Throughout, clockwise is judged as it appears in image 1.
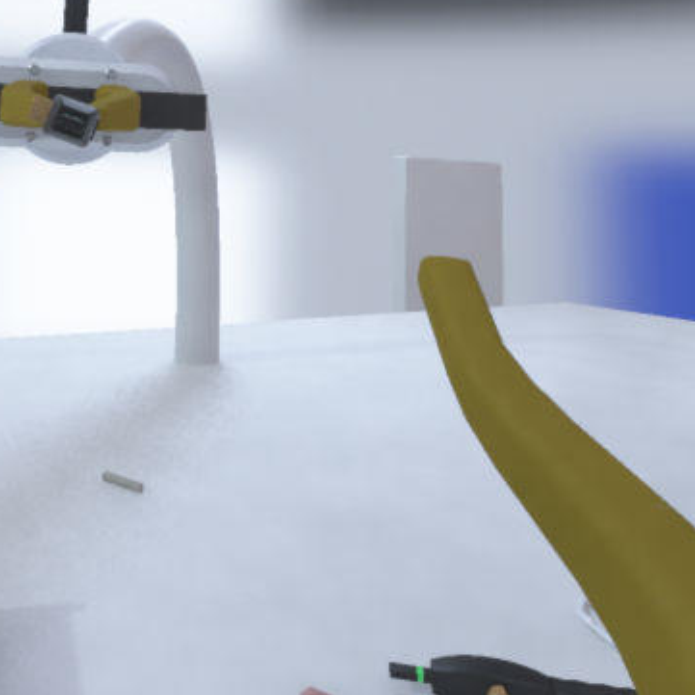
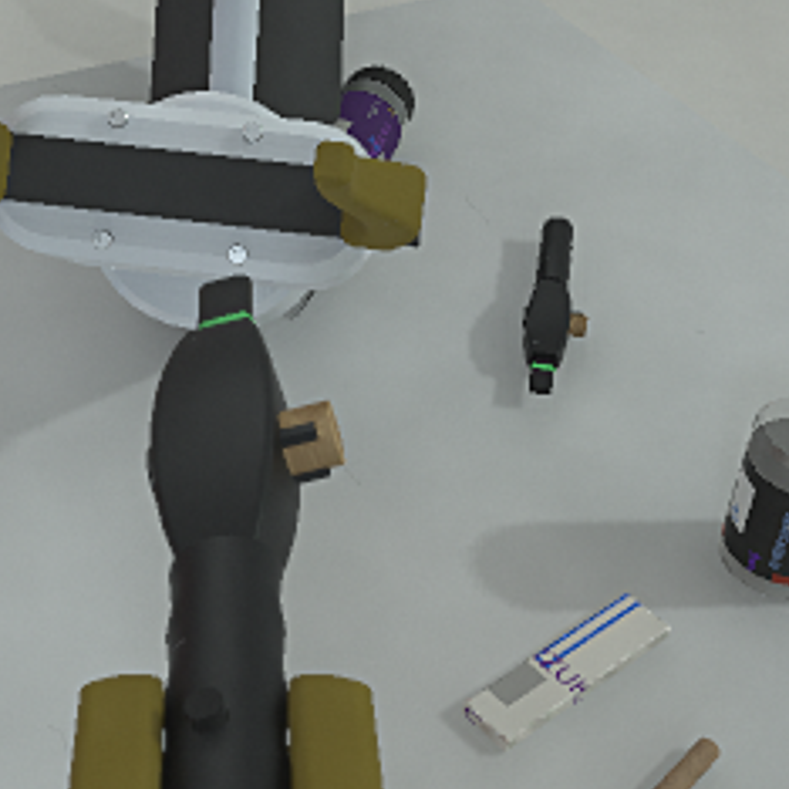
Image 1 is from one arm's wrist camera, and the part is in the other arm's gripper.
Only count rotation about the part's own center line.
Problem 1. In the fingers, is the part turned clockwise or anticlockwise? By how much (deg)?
17° clockwise
